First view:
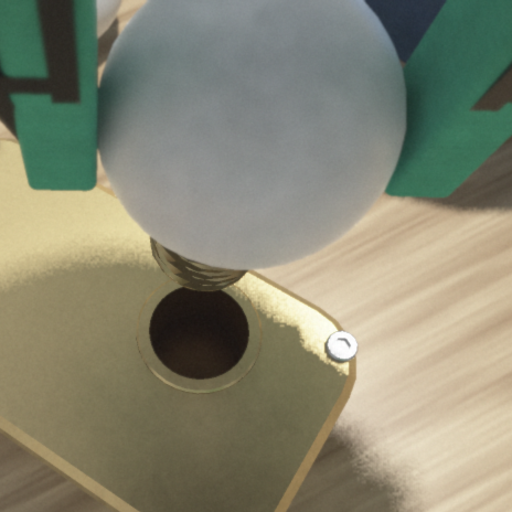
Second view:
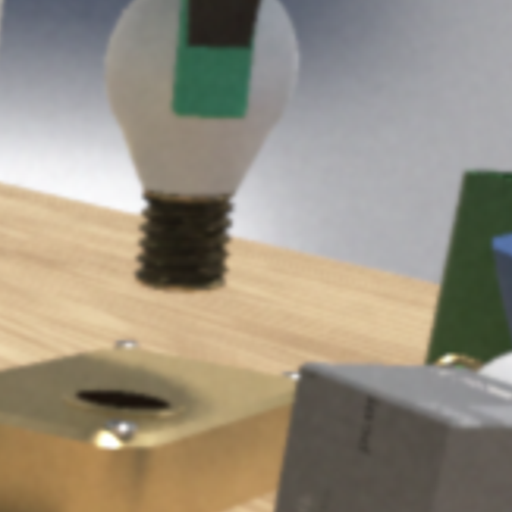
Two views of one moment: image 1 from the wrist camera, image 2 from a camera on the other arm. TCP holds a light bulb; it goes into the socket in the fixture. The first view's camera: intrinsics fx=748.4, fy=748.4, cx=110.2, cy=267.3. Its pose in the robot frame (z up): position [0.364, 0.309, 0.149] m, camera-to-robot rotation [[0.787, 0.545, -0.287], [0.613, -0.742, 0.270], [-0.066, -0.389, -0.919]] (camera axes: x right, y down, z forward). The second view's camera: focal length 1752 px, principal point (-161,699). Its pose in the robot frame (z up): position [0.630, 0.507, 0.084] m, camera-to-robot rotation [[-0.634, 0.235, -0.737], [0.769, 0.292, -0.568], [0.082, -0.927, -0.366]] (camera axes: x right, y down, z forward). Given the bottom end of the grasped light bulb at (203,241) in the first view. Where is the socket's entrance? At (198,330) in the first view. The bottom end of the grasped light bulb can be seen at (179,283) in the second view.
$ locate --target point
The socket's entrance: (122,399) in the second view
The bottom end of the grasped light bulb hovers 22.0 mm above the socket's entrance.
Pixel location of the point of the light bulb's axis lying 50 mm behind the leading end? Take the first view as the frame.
(270,45)
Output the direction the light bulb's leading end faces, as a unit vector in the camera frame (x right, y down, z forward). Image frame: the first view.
[0.00, 0.33, 0.95]
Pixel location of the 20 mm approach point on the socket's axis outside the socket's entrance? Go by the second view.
(138,291)
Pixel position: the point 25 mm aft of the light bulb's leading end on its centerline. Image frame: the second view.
(193,140)
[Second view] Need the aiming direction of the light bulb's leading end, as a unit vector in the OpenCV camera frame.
[-0.01, 0.90, 0.43]
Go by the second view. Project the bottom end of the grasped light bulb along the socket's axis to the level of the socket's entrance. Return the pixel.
(161,403)
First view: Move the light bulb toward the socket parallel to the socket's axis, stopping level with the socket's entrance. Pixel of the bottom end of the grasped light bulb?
(197,292)
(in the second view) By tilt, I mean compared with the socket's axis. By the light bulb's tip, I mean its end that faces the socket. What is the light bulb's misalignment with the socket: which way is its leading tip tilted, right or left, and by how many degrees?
Right, 3.2 degrees
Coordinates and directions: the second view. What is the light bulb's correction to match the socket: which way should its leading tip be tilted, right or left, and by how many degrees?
Left, 3.2 degrees
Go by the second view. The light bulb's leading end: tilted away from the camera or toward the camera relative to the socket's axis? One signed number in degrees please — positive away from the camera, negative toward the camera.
4.6
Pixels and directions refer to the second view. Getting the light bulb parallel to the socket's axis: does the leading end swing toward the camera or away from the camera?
Toward
